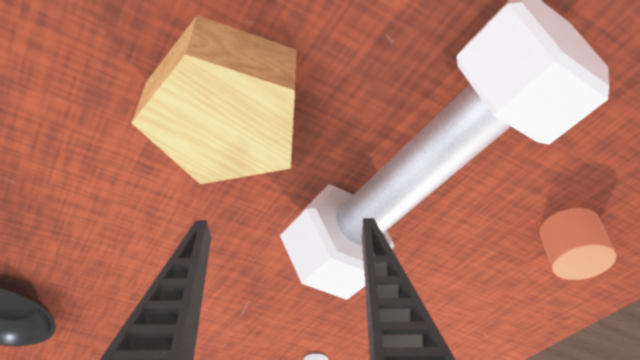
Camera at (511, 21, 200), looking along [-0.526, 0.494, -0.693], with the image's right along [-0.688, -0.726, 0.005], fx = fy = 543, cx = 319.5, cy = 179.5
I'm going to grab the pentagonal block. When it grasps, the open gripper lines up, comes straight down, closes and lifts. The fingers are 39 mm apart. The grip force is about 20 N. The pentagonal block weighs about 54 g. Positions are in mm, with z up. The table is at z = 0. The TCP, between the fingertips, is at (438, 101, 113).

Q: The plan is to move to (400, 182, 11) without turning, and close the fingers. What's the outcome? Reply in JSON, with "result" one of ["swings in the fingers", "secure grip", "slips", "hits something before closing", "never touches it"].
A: {"result": "never touches it"}

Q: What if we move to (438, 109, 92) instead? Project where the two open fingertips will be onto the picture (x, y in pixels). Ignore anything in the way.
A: (203, 181) and (338, 179)

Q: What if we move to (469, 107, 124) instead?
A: (70, 211) and (251, 209)

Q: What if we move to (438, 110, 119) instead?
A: (185, 261) and (338, 259)

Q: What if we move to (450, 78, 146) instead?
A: (211, 282) and (428, 279)
